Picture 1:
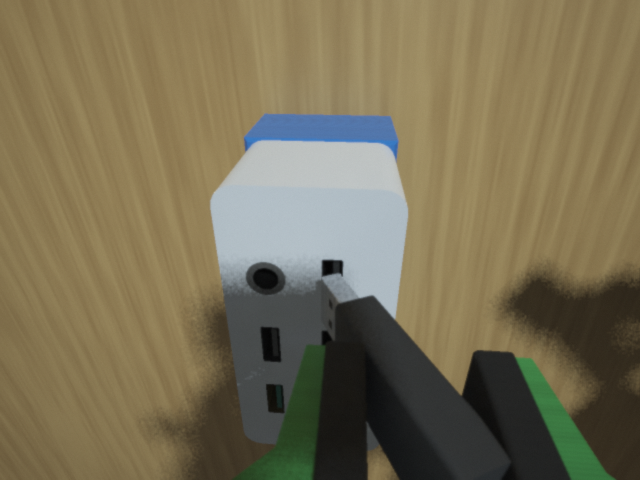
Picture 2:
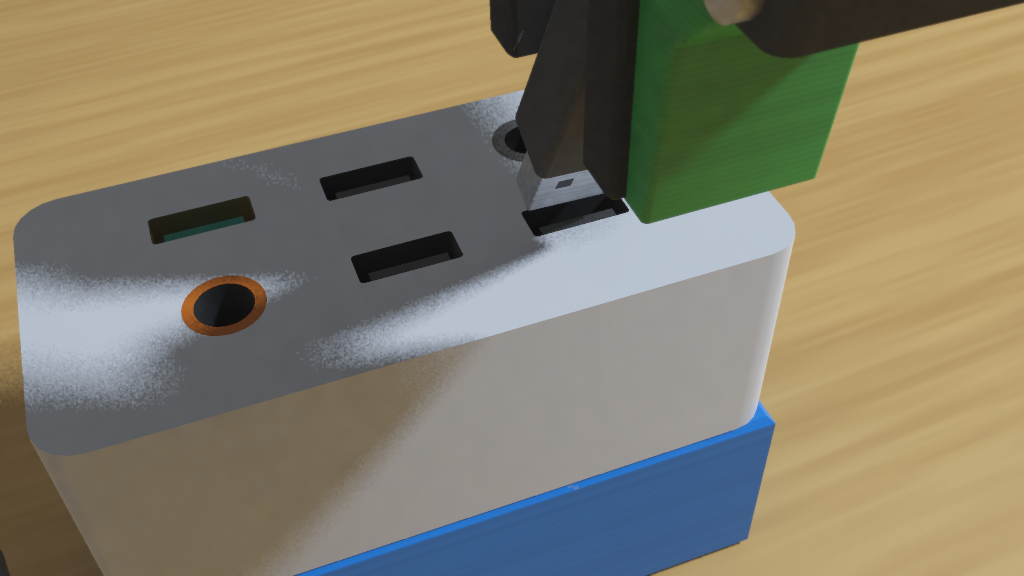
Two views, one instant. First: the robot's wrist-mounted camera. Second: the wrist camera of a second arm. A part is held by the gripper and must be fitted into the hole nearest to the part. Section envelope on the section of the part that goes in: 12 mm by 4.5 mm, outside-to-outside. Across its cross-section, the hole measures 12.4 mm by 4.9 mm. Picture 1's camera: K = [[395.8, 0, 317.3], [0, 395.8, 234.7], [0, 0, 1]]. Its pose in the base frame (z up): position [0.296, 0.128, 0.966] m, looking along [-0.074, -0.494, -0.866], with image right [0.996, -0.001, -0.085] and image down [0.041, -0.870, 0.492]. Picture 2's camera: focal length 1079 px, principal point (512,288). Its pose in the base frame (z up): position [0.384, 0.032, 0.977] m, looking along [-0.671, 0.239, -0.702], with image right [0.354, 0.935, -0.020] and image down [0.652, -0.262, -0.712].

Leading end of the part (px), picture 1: (330,297)
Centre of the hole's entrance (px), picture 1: (332,282)
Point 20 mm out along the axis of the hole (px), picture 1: (326,345)
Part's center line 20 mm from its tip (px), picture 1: (372,357)
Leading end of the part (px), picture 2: (568,184)
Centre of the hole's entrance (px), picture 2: (575,211)
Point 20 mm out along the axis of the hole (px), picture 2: (579,70)
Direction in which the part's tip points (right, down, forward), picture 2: [-0.18, 0.37, 0.91]
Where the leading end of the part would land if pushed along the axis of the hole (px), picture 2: (567,212)
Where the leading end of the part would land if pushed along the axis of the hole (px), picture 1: (331,285)
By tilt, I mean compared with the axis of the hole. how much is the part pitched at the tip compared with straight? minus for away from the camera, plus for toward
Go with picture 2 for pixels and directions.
-23°
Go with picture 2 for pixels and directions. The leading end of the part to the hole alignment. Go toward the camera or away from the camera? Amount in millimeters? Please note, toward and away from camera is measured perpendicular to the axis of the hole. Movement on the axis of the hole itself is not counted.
Away, 0.2 mm
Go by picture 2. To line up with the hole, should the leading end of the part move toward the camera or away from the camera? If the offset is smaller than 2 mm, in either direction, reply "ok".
ok
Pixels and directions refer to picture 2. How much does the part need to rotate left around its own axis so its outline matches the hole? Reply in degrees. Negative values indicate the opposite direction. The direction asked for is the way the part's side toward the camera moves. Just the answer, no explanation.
0
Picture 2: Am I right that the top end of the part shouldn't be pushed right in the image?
Yes
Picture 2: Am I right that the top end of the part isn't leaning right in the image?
No
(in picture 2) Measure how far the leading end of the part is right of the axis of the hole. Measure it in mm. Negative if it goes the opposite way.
-0.9
